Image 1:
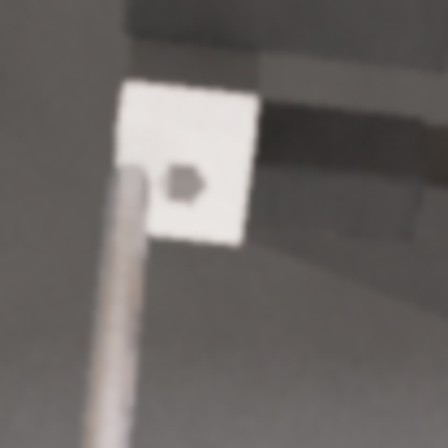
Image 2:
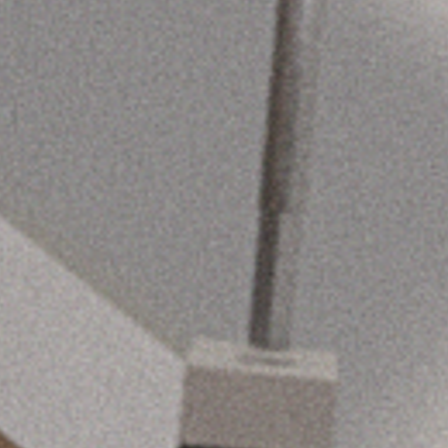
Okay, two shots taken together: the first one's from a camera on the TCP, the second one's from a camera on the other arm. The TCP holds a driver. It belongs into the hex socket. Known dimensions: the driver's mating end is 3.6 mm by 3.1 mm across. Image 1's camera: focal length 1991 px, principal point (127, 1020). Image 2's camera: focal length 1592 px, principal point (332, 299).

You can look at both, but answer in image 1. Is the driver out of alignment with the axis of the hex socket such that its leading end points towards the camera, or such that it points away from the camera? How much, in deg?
Towards, 0.4 deg
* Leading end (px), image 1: (131, 178)
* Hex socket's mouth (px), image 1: (180, 185)
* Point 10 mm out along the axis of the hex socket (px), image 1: (171, 265)
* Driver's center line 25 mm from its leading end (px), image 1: (110, 390)
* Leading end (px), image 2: (268, 346)
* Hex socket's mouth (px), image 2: (263, 358)
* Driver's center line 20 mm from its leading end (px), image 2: (295, 70)
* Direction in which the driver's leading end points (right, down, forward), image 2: [-0.10, 0.98, 0.16]
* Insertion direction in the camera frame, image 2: [-0.11, 0.98, 0.14]
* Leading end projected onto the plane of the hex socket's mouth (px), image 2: (268, 348)
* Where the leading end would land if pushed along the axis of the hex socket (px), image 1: (131, 176)
